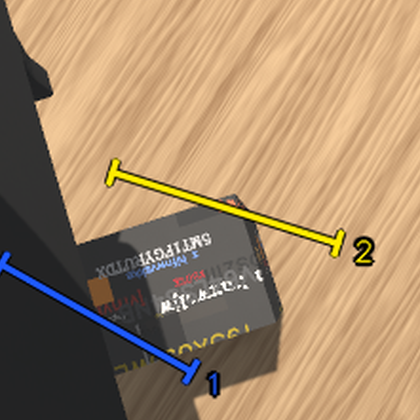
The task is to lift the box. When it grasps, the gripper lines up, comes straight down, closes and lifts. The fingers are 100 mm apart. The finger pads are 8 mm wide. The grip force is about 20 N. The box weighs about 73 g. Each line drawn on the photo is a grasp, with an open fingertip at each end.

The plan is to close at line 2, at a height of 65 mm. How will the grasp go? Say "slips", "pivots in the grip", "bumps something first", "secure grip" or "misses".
slips
